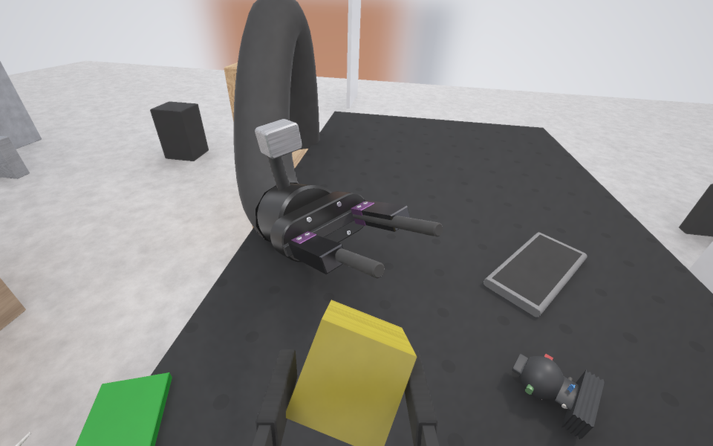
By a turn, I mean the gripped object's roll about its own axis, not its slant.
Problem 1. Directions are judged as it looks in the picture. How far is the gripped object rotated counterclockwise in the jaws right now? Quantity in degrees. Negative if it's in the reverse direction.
-21.3
